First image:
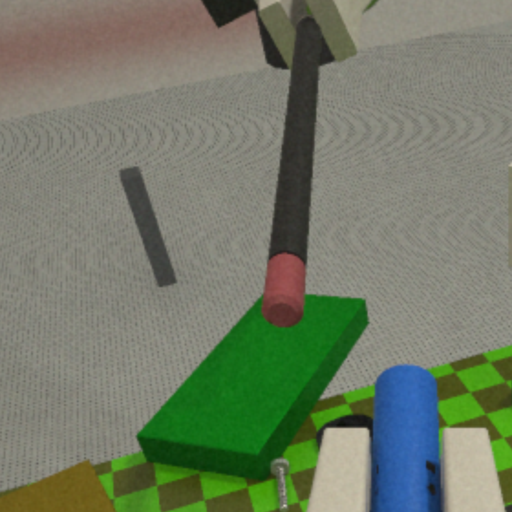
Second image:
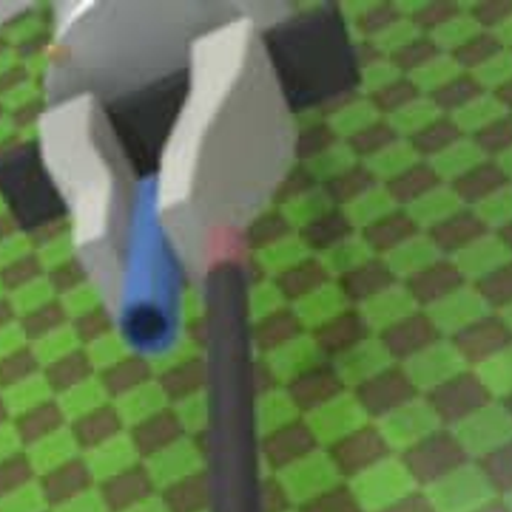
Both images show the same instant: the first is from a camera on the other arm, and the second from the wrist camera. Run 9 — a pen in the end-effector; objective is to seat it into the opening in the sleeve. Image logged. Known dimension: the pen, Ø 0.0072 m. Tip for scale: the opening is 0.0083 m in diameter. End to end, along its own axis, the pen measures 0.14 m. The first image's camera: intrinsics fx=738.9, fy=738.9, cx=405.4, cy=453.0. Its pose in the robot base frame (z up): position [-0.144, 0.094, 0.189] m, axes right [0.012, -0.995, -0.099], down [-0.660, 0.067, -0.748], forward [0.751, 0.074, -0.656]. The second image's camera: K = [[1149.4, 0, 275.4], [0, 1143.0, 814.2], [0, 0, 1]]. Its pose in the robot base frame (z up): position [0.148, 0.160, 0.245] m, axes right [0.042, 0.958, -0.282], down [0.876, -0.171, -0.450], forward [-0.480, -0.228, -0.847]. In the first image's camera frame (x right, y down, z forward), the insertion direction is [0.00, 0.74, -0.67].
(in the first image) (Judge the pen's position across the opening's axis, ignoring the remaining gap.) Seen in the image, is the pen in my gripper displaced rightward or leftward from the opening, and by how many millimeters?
Leftward, 23 mm
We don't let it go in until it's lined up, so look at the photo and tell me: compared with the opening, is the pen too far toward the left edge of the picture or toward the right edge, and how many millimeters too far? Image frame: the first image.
Toward the left edge, 23 mm
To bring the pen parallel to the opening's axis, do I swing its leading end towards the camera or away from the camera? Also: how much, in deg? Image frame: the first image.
1 deg towards
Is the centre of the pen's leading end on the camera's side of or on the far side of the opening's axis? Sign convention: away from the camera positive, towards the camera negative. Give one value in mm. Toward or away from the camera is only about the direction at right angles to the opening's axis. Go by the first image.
-9
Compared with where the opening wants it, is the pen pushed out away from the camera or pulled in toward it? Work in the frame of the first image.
Pulled in
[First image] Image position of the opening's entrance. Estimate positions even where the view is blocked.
[405, 387]
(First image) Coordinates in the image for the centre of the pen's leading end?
[282, 315]
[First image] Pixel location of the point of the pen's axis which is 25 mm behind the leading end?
[289, 233]
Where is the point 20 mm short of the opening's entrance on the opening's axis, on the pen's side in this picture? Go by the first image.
[405, 318]
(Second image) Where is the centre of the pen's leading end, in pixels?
[224, 240]
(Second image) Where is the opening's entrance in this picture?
[148, 327]
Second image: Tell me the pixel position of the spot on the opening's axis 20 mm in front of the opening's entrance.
[142, 391]
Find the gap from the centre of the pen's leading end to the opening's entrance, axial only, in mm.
5
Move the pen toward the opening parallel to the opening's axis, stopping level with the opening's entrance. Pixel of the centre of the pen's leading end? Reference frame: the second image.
[225, 224]
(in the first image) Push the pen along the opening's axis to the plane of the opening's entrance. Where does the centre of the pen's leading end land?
[278, 334]
